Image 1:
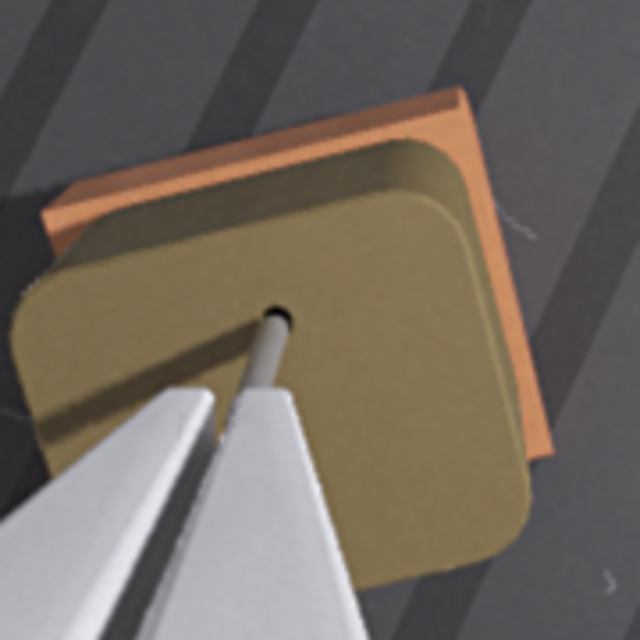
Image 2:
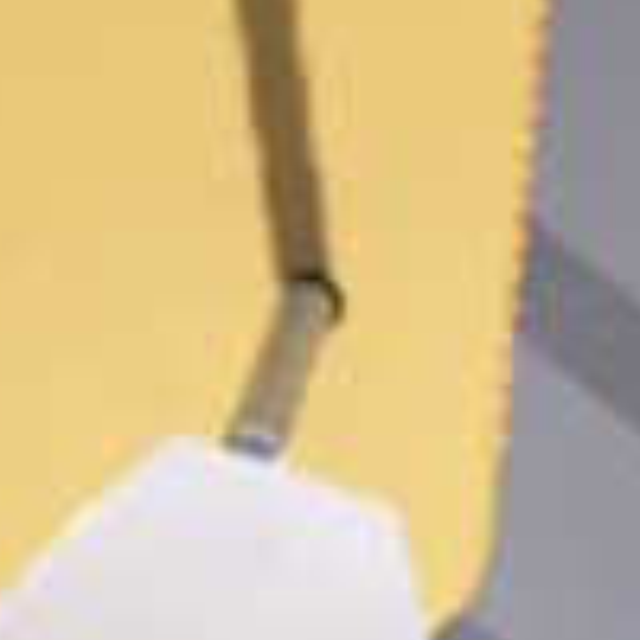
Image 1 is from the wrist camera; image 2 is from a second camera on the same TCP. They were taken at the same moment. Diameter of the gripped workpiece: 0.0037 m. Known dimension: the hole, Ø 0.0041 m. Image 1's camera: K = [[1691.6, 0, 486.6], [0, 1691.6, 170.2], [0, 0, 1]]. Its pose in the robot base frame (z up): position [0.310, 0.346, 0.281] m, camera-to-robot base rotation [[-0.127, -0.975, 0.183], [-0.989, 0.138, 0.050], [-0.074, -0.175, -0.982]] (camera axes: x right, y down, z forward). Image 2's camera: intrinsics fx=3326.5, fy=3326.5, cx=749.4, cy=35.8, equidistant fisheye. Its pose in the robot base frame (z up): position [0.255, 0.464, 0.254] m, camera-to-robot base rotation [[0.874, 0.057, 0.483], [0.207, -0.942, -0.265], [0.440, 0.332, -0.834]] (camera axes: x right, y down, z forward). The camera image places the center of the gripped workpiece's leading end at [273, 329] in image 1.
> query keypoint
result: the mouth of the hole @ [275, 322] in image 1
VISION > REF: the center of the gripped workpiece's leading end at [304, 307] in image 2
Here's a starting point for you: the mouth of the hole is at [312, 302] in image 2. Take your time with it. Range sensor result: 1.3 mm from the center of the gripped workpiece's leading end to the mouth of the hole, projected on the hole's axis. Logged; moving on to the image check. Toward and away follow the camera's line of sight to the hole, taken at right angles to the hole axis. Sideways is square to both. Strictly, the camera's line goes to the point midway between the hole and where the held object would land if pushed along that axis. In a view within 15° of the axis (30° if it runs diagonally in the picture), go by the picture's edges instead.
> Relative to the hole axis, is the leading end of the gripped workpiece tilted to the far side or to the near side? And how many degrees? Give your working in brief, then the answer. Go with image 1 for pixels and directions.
If it were straight, the gripped workpiece would be seen about 18° from end-on
It's seen about 23° from end-on
Its tail end leans 23 - 18 = 5° to the far side, so its leading end points to the near side
Final answer: near side, 5°
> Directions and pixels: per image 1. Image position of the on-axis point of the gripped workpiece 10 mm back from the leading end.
[263, 360]
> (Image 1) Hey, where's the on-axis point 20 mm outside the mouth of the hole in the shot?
[256, 371]
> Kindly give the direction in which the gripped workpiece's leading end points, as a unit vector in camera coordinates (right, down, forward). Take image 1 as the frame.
[0.00, -0.28, 0.96]
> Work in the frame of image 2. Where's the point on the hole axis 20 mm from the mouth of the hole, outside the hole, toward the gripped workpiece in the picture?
[296, 437]
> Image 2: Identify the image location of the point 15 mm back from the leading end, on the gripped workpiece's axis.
[272, 396]
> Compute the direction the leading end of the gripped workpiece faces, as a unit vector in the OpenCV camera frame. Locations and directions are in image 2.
[0.00, -0.28, 0.96]
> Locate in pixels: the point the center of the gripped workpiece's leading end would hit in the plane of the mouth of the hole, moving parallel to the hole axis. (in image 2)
[305, 298]
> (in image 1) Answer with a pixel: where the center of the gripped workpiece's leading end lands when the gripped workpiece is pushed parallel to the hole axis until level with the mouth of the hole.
[274, 326]
